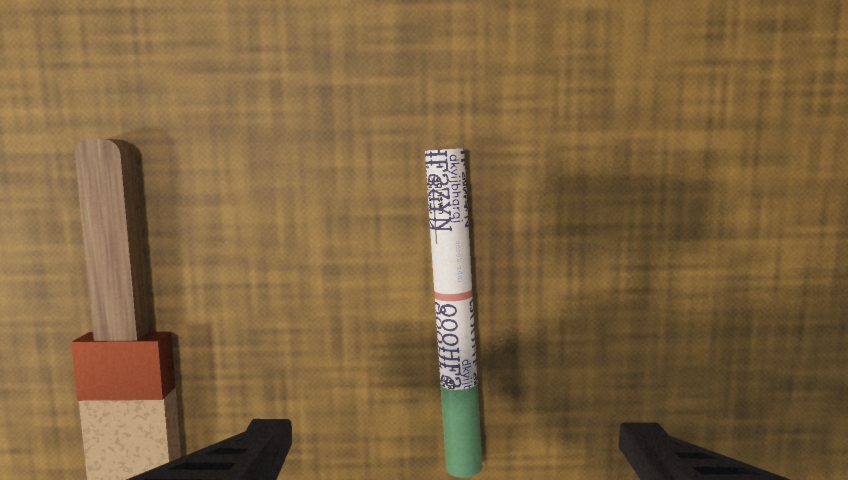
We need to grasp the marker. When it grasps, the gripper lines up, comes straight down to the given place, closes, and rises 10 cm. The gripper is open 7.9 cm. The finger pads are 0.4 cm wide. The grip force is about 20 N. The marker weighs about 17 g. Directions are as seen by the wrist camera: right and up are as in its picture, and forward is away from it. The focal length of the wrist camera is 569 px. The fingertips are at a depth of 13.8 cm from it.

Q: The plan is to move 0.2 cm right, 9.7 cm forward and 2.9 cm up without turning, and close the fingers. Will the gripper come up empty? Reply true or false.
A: true
